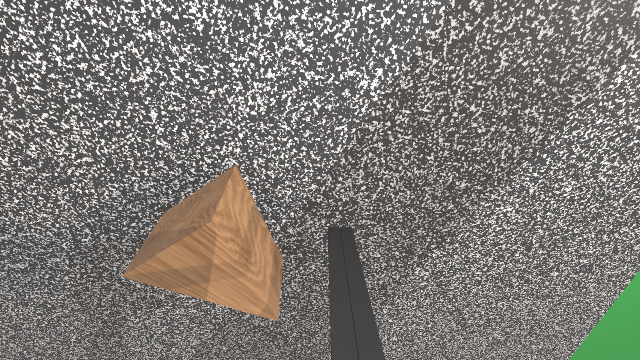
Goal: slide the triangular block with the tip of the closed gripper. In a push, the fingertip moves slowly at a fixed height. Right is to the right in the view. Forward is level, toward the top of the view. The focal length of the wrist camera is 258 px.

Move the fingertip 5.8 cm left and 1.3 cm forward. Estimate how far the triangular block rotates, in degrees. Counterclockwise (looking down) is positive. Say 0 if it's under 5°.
34

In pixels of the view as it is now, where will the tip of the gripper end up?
[182, 210]
